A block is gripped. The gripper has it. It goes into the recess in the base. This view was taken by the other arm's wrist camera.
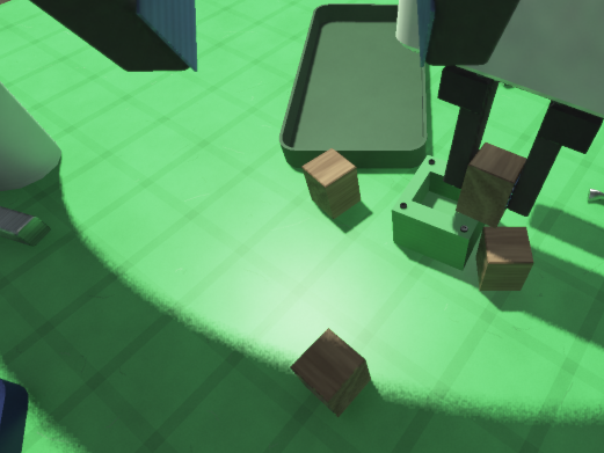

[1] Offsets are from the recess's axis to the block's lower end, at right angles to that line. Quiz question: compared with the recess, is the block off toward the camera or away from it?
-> Toward it
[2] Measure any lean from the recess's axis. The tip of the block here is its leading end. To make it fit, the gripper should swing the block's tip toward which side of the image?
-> Right
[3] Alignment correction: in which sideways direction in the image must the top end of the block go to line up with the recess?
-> Left
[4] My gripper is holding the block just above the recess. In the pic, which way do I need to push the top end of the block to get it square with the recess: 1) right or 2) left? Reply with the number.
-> 2
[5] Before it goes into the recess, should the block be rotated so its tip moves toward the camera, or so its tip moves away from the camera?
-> It should be rotated so its tip moves away from the camera.
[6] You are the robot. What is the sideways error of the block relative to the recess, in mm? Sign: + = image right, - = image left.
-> +26.7 mm
